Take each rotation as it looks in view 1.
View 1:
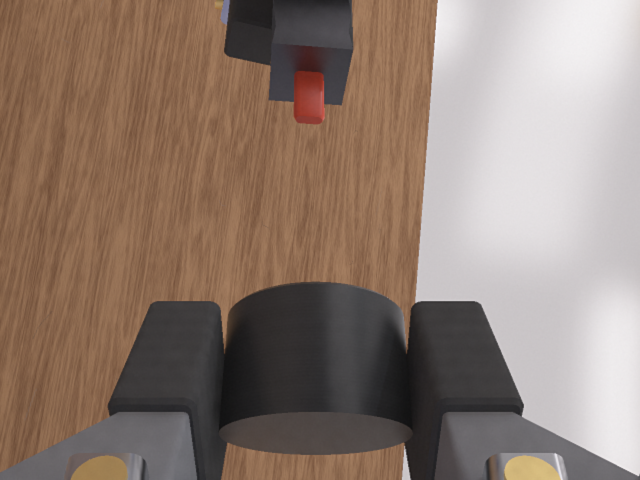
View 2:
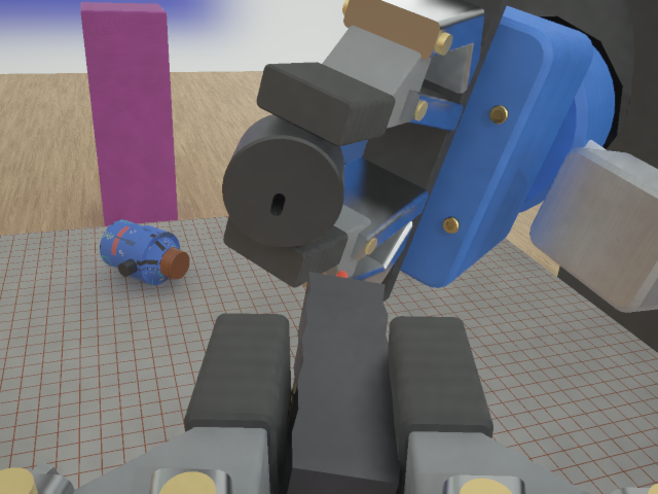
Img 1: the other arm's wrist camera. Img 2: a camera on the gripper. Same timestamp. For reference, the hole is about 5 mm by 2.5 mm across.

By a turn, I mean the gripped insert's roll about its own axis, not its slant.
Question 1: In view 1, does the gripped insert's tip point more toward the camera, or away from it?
toward
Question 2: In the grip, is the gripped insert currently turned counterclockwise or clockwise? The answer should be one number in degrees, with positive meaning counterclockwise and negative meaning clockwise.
10
